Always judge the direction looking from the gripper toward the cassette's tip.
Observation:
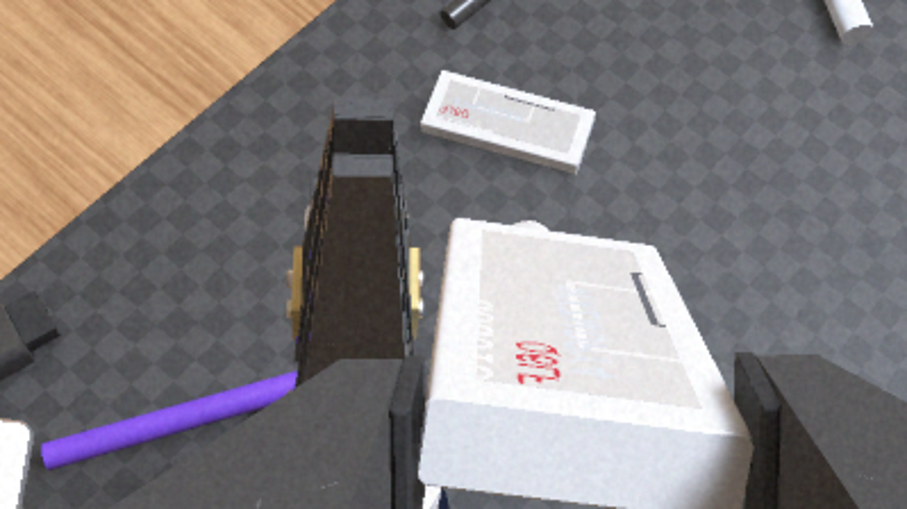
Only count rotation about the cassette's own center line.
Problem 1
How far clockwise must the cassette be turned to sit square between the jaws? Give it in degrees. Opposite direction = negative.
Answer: -9.0
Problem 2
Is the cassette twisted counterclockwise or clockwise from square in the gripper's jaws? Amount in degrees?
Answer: clockwise, 9.0 degrees
